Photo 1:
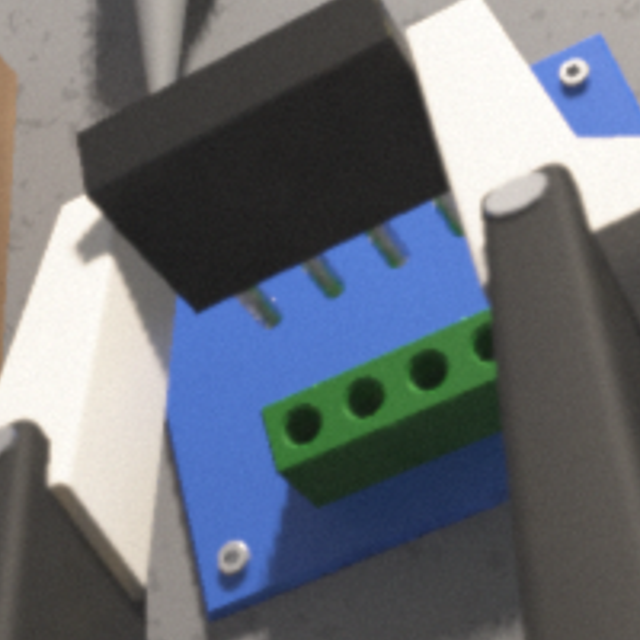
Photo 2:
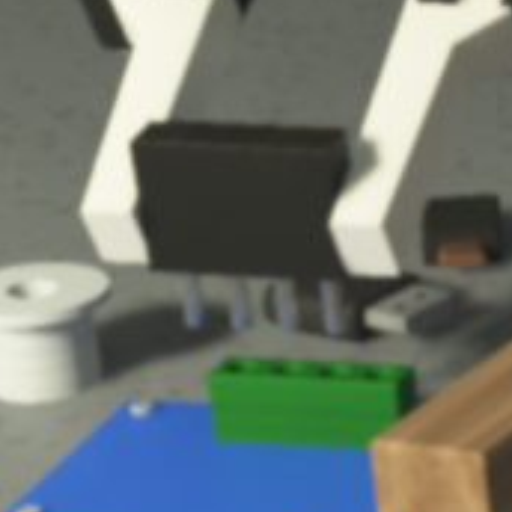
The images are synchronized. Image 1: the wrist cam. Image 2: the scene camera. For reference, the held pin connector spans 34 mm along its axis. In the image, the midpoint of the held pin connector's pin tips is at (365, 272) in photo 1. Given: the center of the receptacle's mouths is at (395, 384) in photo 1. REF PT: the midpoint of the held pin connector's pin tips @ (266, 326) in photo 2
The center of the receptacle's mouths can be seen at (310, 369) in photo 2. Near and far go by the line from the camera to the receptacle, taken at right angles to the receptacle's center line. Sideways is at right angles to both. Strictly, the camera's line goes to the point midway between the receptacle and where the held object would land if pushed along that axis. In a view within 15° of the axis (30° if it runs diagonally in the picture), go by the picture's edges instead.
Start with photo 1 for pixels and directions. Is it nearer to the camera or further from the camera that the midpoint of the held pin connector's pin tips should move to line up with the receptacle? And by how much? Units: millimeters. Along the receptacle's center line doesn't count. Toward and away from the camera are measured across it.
nearer, 7.2 mm
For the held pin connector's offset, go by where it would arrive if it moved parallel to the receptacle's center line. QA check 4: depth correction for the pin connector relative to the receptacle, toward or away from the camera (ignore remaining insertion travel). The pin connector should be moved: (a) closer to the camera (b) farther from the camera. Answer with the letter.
a
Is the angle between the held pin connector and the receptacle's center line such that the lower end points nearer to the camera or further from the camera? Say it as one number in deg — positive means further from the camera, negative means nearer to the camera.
-5
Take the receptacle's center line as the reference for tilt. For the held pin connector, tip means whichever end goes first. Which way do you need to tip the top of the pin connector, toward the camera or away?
toward
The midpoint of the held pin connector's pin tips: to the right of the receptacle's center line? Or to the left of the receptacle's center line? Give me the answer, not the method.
right
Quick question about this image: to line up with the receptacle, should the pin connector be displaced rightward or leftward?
It should be displaced leftward.
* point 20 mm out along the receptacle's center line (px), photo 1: (329, 308)
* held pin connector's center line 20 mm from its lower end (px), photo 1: (288, 170)
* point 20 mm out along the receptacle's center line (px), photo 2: (296, 256)
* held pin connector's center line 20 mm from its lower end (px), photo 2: (249, 214)
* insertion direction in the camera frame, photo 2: [0.02, 0.90, 0.43]
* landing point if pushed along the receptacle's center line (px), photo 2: (274, 388)
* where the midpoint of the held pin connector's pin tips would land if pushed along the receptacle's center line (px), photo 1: (398, 314)
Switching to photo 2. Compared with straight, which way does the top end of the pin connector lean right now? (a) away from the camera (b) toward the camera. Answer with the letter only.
b
